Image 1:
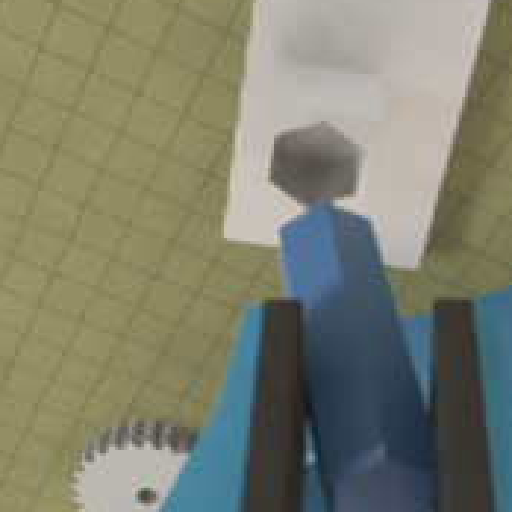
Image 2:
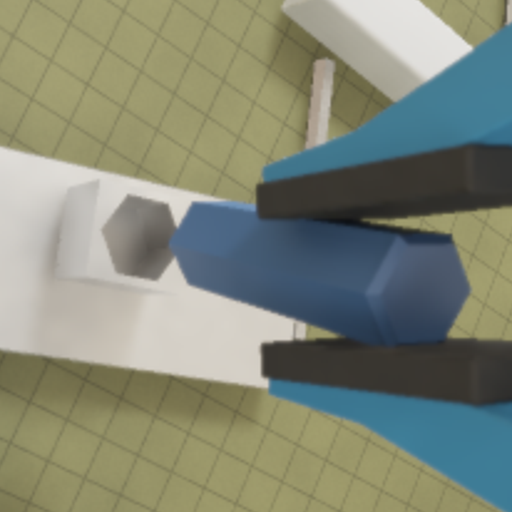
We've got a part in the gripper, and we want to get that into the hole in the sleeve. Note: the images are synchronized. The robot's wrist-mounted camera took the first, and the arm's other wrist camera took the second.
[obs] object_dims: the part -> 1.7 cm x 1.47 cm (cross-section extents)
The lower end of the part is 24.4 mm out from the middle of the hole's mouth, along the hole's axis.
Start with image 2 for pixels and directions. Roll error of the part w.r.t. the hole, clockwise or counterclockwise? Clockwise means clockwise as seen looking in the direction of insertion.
counterclockwise
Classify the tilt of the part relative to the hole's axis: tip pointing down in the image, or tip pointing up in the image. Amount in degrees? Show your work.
Tip at [208, 242]
50 mm back along its center line: [394, 286]
If it were straight, that would be at [403, 223]
The difference has a component of 61.4 px down in the image
At about 7.65 px/mm, that's 61.4 / 7.65 = 8.0 mm
Its back end leans asin(8.0 / 50) = 9° that way, so its tip points up in the image
So: up, 9°
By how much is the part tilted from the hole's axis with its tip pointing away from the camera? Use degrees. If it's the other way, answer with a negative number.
2
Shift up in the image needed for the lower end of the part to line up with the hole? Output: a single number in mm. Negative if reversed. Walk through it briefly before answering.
Tip at [208, 242], hole at [142, 237]
Gap along the axis ≈ 24.4 mm
Pushed straight in, it lands at [145, 248]
Its miss has a component of 11.2 px down in the image
Scale that way ≈ 5.06 px/mm
Offset = 11.2 / 5.06 = 2.2 mm
So: 2.2
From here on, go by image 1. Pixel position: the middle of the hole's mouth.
[316, 166]
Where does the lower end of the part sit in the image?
[324, 241]
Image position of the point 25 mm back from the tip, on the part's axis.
[347, 340]
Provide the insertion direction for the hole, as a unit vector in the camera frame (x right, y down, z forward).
[0.00, -0.64, 0.77]
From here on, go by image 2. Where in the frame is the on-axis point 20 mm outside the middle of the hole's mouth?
[192, 231]
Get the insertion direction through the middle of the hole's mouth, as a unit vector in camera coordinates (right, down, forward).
[-0.42, 0.00, 0.91]
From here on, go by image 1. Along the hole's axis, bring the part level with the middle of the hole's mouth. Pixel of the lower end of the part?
[328, 163]
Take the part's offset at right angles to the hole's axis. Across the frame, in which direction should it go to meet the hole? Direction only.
left
